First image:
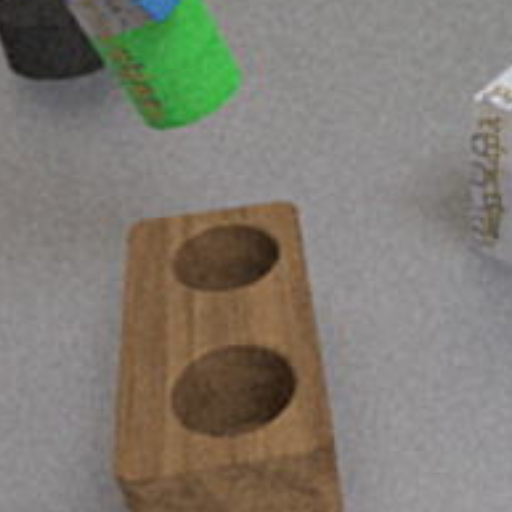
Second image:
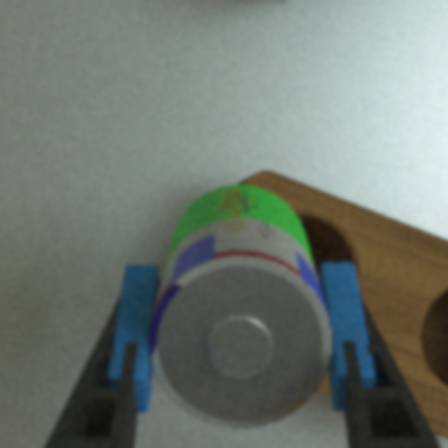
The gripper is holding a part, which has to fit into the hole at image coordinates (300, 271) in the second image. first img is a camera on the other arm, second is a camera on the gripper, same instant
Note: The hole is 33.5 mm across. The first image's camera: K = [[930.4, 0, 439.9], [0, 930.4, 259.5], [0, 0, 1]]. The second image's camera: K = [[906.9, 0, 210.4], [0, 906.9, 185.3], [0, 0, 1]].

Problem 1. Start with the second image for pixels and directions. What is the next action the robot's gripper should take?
Tilt the part's tail end 6° right and 16° toward the top of the picture, pivoting on its tip. Move the part 23.4 mm right and 6.6 mm toward the bottom of the picture. Then guide it straight in.
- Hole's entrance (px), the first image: (225, 254)
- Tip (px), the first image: (192, 96)
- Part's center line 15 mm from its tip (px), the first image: (168, 55)
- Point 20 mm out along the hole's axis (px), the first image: (214, 203)
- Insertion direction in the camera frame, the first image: [0.01, 0.76, 0.65]
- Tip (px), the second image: (239, 250)
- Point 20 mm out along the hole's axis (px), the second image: (314, 273)
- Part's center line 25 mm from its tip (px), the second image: (239, 282)
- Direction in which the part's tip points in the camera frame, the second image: [0.03, -0.21, 0.98]
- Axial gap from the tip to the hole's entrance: 43.6 mm
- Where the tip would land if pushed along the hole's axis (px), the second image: (221, 248)
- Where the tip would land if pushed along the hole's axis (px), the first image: (216, 209)
